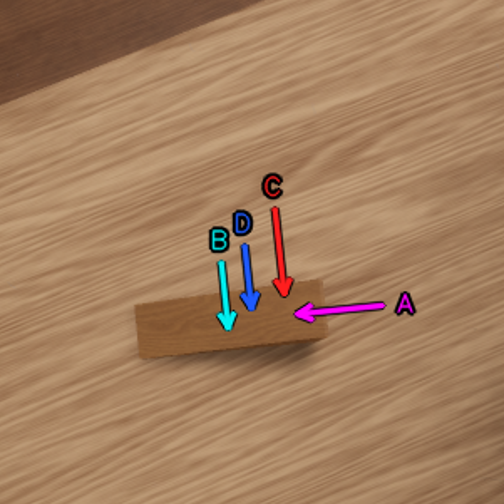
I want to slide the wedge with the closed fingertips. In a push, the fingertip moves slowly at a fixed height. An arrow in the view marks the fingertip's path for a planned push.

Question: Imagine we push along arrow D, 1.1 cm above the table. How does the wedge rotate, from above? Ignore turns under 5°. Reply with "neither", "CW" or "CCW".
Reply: neither
